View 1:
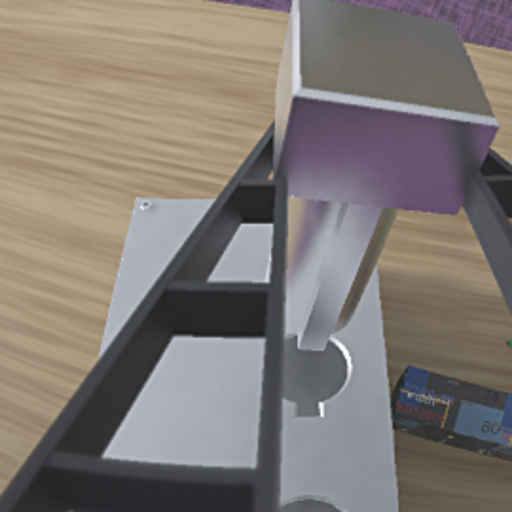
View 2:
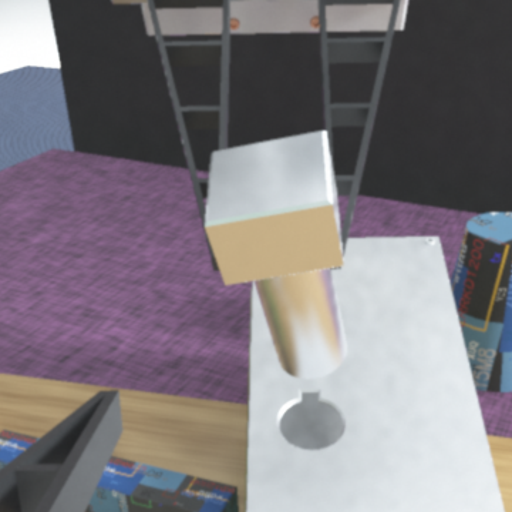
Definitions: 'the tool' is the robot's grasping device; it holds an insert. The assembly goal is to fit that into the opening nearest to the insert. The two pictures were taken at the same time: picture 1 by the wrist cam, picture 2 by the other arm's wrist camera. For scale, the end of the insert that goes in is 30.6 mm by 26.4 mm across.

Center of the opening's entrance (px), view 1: (307, 366)
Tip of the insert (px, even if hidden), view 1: (309, 298)
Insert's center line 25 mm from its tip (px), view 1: (328, 240)
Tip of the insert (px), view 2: (312, 353)
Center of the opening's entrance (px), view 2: (311, 422)
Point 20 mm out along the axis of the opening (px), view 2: (312, 391)
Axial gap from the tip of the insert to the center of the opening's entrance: 41.5 mm
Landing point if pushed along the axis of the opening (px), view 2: (311, 422)
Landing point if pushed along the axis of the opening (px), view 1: (308, 366)
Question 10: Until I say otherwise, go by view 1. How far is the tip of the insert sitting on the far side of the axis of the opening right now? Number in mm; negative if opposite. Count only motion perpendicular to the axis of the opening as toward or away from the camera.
0.0
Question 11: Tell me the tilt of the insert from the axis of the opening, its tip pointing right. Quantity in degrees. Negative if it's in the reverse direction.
-11
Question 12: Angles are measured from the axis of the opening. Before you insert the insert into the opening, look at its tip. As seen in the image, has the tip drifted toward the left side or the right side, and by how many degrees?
The left side, 11 degrees
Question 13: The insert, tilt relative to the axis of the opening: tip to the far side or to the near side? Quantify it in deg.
2° to the near side
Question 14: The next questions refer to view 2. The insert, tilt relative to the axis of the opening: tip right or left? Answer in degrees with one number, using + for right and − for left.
11
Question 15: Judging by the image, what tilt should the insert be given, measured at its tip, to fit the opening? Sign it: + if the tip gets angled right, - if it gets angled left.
-11°
